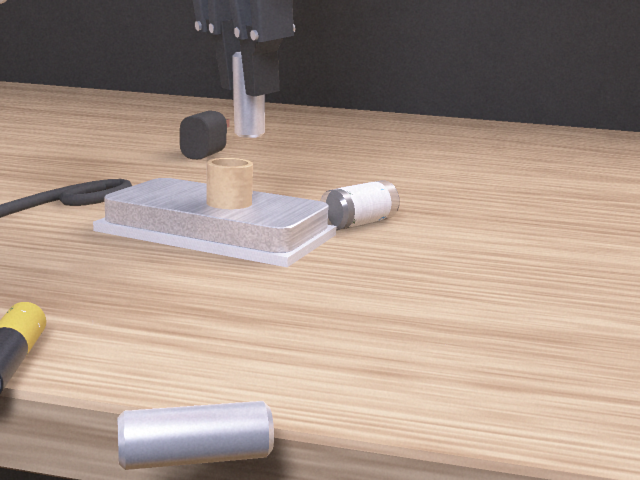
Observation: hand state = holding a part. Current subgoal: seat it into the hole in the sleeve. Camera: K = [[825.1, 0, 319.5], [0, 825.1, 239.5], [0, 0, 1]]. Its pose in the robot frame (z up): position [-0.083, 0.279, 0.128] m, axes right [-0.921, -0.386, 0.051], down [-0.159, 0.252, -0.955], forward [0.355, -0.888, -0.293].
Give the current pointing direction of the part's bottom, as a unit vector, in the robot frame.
[-0.04, -0.03, -1.00]
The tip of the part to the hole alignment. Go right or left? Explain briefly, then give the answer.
Bottom at [249, 135], hole at [230, 162]
Gap along the axis ≈ 13.4 mm
Pushed straight in, it lands at [249, 160]
Its miss has a component of 19.2 px right
Scale that way ≈ 1.94 px/mm
Offset = 19.2 / 1.94 = 9.9 mm
Answer: left
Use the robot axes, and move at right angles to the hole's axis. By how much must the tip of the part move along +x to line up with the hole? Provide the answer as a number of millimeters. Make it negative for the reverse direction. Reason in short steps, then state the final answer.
Move right ≈ -9.9 mm, along [-0.88, -0.47, 0.00]
Move farther from the camera ≈ -5.4 mm, along [0.47, -0.88, 0.00]
x: -9.9 × -0.88 + -5.4 × 0.47 = 6.2 mm
Answer: 6.2
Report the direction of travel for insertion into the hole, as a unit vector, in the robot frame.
[0.00, 0.00, -1.00]
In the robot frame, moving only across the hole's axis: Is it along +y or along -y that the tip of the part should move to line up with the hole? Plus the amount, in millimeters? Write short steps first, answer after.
Move right ≈ -9.9 mm, along [-0.88, -0.47, 0.00]
Move farther from the camera ≈ -5.4 mm, along [0.47, -0.88, 0.00]
y: -9.9 × -0.47 + -5.4 × -0.88 = 9.4 mm
Answer: 9.4 mm +y
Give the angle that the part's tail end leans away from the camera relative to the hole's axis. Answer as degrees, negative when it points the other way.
-1
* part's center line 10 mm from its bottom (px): [249, 116]
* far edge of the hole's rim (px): [230, 158]
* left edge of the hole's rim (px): [211, 161]
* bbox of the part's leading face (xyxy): [237, 133, 261, 137]
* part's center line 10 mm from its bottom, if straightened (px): [250, 116]
